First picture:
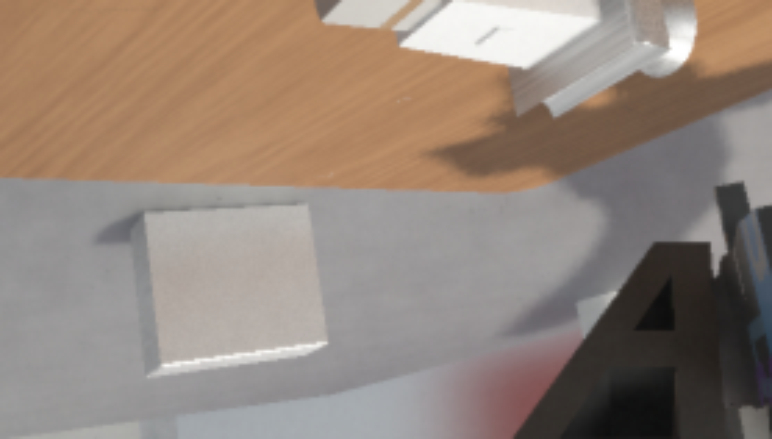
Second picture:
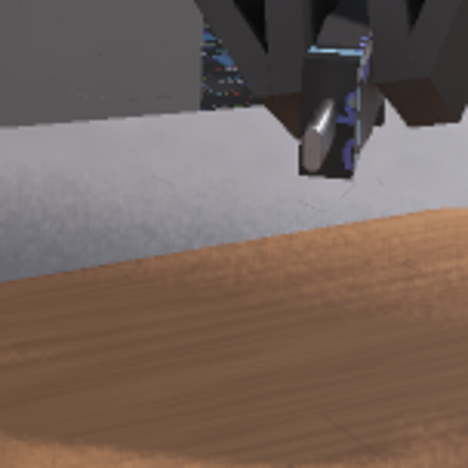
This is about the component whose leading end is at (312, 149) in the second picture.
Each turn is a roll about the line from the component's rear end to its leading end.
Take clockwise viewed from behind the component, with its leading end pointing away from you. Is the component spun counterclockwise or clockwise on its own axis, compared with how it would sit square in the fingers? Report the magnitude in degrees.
Counterclockwise, 12 degrees

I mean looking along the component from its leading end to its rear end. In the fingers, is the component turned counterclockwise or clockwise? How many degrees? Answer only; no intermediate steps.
Clockwise, 12 degrees
